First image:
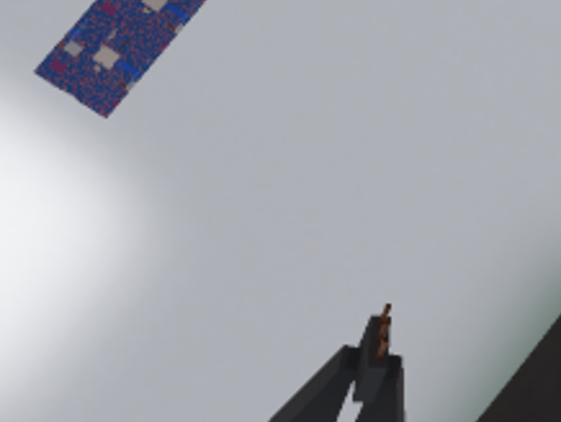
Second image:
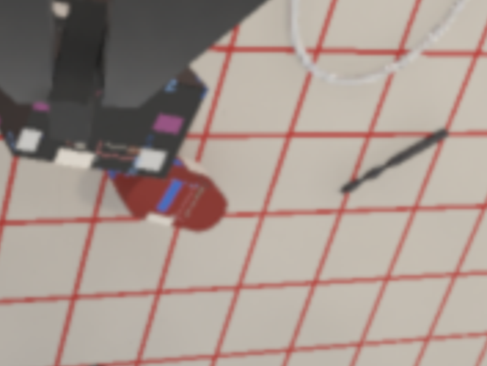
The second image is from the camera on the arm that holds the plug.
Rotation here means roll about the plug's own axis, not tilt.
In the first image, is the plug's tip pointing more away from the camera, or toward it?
Toward

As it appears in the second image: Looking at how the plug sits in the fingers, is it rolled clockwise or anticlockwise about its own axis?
Clockwise

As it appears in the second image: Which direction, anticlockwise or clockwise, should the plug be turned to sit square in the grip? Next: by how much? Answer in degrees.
Anticlockwise, 9 degrees

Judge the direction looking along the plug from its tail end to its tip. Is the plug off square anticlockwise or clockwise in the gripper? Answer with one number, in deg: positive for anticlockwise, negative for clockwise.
-9
